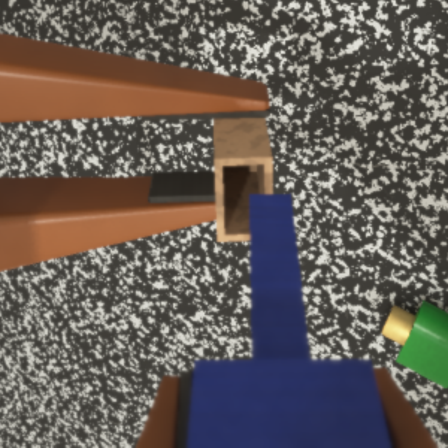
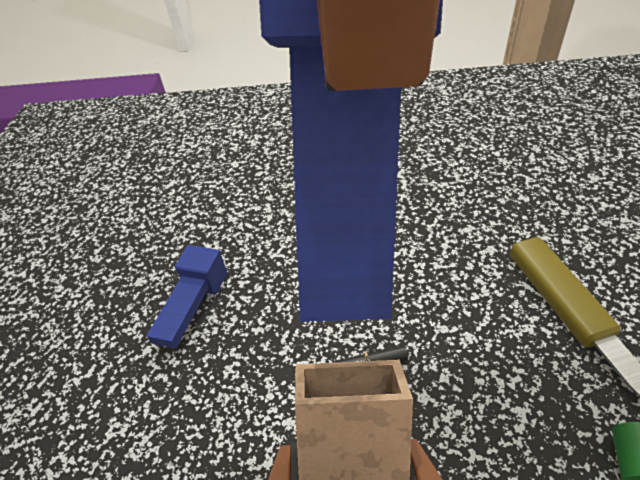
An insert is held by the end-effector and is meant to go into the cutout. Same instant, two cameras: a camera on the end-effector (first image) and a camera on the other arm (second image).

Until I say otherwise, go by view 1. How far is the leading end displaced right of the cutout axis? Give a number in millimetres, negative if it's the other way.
4.5
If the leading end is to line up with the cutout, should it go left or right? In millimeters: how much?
left, 4.5 mm
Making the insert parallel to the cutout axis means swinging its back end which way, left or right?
right
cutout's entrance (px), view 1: (244, 200)
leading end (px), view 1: (270, 229)
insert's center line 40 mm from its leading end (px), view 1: (280, 392)
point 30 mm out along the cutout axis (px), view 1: (252, 293)
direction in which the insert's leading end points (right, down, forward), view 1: [0.03, -0.39, 0.92]
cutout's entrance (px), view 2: (350, 380)
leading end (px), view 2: (343, 309)
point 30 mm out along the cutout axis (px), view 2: (349, 222)
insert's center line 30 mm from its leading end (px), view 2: (343, 143)
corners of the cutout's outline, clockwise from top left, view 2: (304, 368), (392, 364), (401, 393), (304, 398)
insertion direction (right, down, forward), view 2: [0.03, 0.95, 0.32]
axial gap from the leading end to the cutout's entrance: 12.2 mm
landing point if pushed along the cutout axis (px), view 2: (344, 366)
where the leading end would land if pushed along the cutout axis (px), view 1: (265, 196)
